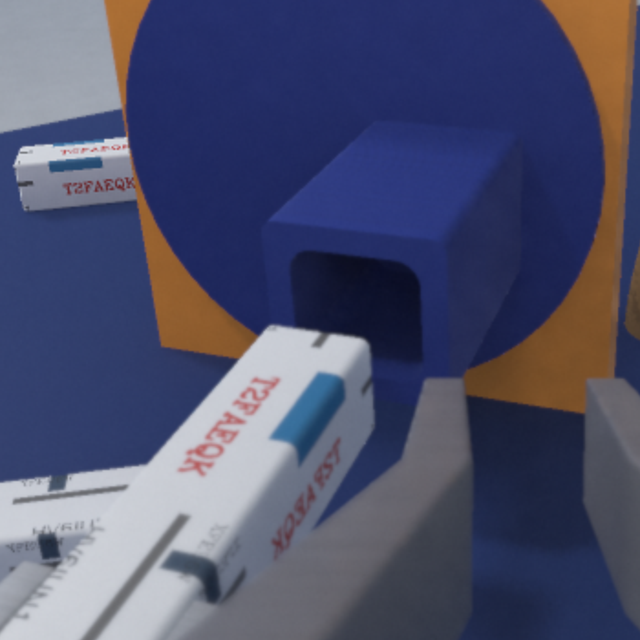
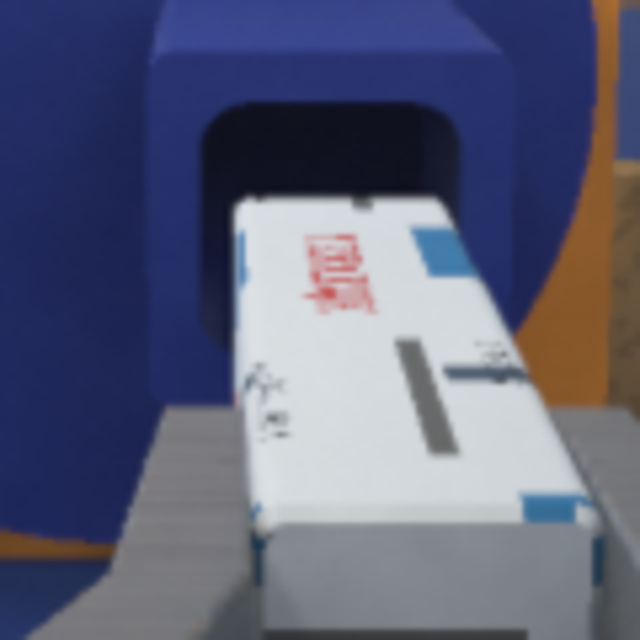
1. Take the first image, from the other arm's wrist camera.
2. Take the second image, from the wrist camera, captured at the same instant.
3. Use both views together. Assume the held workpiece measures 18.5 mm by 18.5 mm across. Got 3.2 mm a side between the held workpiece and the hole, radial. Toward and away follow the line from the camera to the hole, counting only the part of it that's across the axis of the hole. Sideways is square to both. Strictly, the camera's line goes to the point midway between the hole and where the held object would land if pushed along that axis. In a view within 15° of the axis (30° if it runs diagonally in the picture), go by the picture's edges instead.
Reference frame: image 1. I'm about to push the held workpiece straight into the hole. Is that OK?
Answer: Yes. It's lined up and straight, so slide it straight in.
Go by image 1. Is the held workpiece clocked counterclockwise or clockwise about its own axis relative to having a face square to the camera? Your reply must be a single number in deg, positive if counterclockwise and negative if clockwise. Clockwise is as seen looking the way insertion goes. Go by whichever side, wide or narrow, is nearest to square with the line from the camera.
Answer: 34
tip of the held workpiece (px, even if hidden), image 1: (322, 376)
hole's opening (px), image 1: (356, 317)
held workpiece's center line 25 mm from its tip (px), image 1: (256, 467)
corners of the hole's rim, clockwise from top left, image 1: (287, 247), (419, 263), (424, 385), (298, 365)
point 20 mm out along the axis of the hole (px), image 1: (311, 375)
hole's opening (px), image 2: (329, 231)
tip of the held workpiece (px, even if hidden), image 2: (339, 299)
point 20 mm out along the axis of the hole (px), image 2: (342, 281)
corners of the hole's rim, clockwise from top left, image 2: (199, 102), (463, 102), (458, 358), (199, 358)
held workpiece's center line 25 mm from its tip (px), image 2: (358, 381)
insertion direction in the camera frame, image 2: [0.00, -0.18, 0.98]
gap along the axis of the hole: 16.1 mm
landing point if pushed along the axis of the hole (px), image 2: (329, 258)
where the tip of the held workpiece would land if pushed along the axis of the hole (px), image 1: (357, 329)
